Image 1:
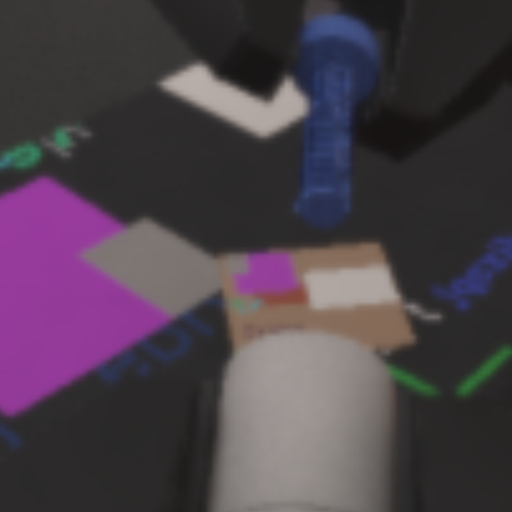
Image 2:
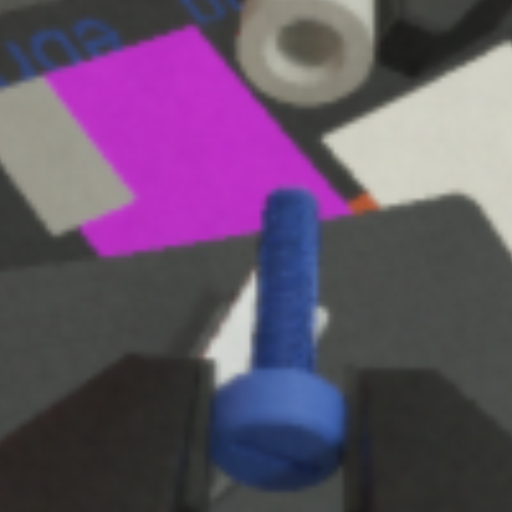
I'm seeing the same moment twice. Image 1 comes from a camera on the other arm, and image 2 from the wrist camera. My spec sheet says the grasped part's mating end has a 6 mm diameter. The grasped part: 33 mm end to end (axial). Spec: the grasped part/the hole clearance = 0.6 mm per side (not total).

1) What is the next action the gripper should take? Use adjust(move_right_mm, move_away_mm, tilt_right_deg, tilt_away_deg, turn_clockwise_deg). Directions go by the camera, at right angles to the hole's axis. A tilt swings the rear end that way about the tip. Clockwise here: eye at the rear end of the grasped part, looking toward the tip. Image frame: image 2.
adjust(0.4, -0.4, 0, 0, 0)
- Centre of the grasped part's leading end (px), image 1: (323, 209)
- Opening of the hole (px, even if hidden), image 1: (309, 387)
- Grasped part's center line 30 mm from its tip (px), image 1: (333, 60)
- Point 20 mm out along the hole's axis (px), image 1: (318, 249)
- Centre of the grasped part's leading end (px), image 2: (291, 205)
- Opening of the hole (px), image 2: (305, 51)
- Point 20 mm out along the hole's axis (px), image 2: (298, 158)
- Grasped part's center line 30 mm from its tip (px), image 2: (277, 432)
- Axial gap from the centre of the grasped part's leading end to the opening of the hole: 27 mm
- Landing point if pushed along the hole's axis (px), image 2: (301, 53)
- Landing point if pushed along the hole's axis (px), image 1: (311, 390)

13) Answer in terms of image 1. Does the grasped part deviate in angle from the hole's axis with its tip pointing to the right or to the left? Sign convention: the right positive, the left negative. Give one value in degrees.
0.0

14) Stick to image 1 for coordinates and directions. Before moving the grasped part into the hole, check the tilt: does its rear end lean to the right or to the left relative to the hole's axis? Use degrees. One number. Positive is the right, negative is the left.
0.0
